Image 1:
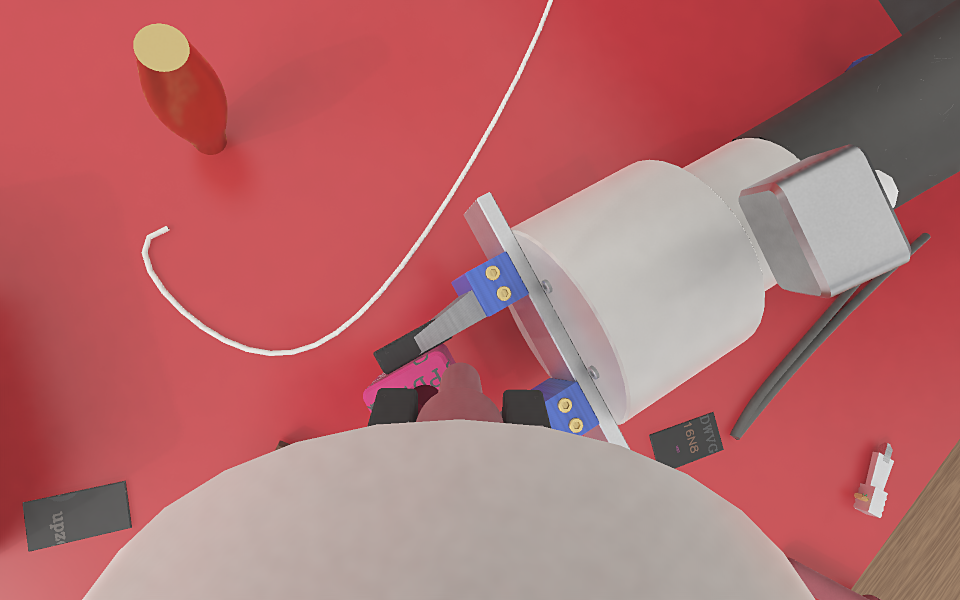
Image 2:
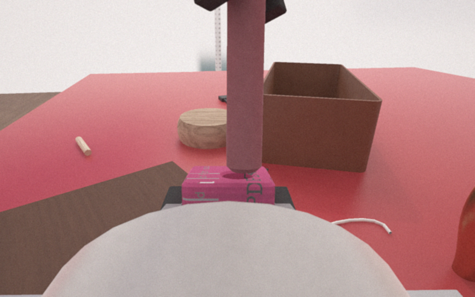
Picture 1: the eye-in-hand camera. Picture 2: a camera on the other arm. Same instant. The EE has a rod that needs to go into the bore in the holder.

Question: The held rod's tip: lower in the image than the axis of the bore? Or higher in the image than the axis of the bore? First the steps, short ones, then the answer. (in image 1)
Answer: Tip at (460, 381), bore at (424, 404)
Gap along the axis ≈ 5.1 mm
Pushed straight in, it lands at (460, 378)
Its miss has a component of 25.7 px up in the image
Scale that way ≈ 3.09 px/mm
Offset = 25.7 / 3.09 = 8.3 mm
Answer: higher
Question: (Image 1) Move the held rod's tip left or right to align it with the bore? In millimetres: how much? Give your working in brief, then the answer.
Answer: Tip at (460, 381), bore at (424, 404)
Gap along the axis ≈ 5.1 mm
Pushed straight in, it lands at (460, 378)
Its miss has a component of 35.8 px right
Scale that way ≈ 3.11 px/mm
Offset = 35.8 / 3.11 = 11.5 mm
Answer: left, 11.5 mm
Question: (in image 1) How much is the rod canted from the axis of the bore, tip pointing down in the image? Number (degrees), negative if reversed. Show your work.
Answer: Tip at (460, 381)
30 mm back along its center line: (460, 401)
If it were straight, that would be at (460, 401)
The difference has a component of 0.0 px up in the image
At about 3.84 px/mm, that's 0.0 / 3.84 = 0.0 mm
Its rear end leans asin(0.0 / 30) = 0° that way
Answer: 0
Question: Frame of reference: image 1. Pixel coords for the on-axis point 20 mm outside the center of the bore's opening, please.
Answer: (420, 419)
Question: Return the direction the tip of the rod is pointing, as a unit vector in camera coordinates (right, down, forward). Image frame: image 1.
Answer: [-0.03, -0.03, 1.00]
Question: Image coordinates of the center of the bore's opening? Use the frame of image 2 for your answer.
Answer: (237, 174)
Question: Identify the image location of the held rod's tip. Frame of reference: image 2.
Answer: (243, 170)
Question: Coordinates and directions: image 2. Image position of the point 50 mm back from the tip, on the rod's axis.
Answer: (245, 17)
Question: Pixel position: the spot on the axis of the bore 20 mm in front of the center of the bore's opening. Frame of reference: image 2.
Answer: (237, 124)
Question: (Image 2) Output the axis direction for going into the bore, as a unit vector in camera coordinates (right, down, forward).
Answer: [-0.01, 0.99, 0.16]
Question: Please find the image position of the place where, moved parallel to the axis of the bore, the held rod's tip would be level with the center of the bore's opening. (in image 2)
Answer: (243, 184)
